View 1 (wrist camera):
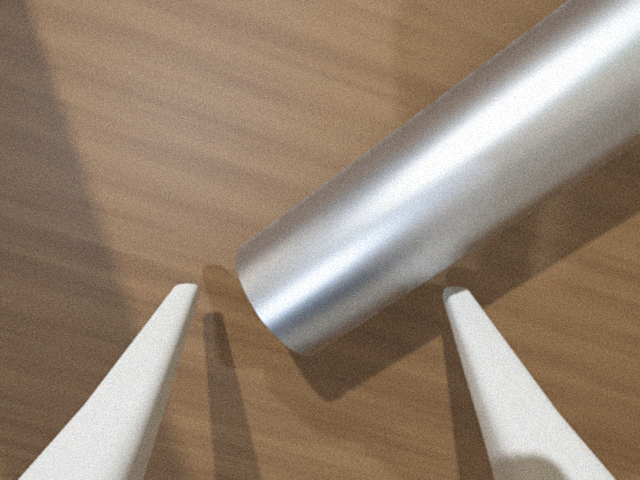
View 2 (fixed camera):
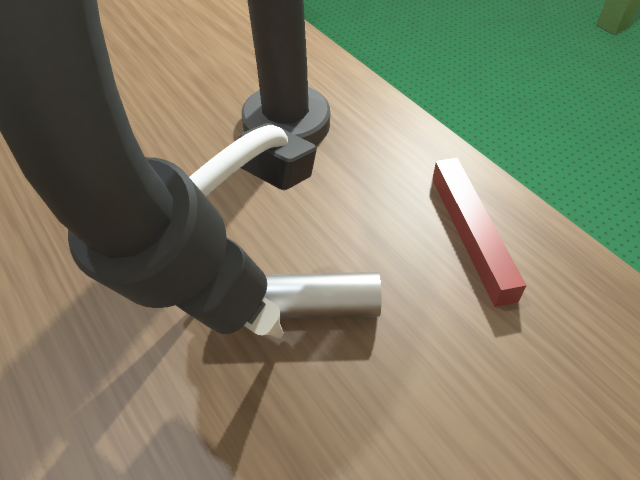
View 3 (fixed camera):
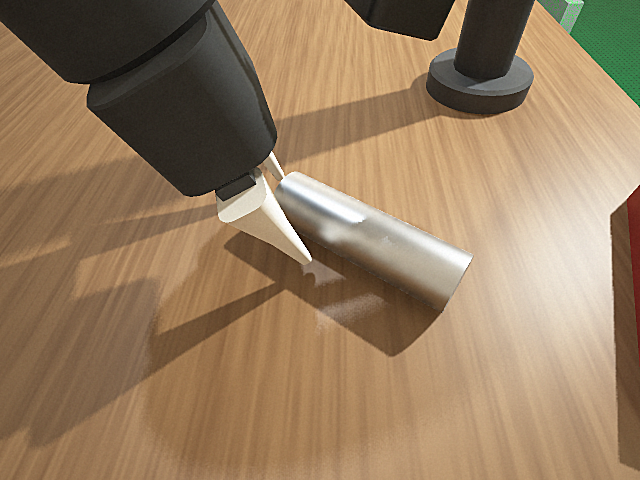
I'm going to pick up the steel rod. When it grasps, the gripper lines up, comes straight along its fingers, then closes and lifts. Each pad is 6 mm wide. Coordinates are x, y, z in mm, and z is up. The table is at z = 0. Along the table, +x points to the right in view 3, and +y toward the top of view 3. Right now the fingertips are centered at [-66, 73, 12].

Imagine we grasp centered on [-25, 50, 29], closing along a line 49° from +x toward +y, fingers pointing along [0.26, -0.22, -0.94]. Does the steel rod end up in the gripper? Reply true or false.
false
